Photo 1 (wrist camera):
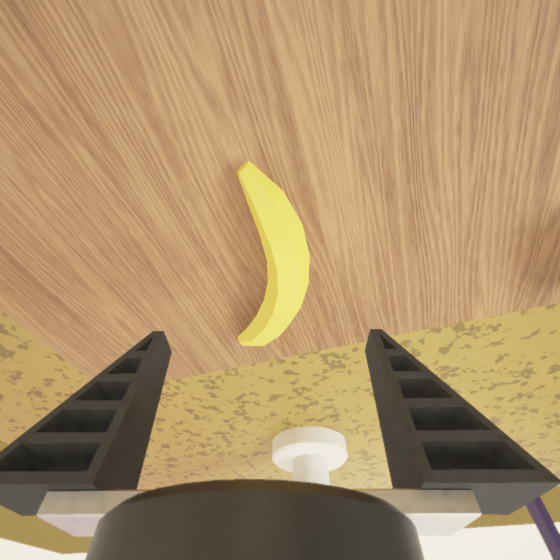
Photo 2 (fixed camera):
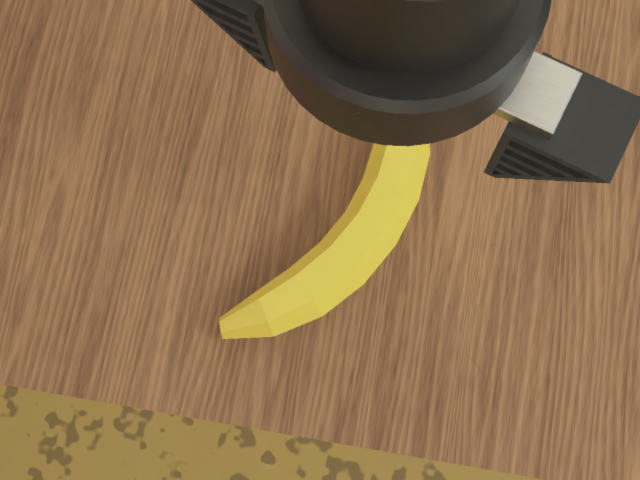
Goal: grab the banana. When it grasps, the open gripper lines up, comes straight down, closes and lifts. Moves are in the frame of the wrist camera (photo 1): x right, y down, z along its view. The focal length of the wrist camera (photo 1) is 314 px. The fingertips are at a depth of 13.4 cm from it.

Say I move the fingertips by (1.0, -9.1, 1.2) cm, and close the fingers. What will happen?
The fingers miss it, and close on air.
